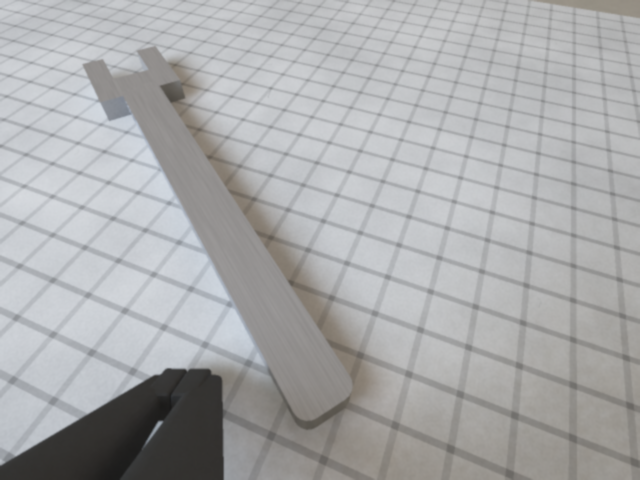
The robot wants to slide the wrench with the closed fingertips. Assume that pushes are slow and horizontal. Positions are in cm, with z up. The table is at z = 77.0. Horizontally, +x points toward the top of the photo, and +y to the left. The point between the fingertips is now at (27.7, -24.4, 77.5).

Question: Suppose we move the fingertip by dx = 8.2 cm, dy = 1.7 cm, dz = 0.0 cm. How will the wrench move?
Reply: It slides, and turns counterclockwise by about 10° (seen from above).
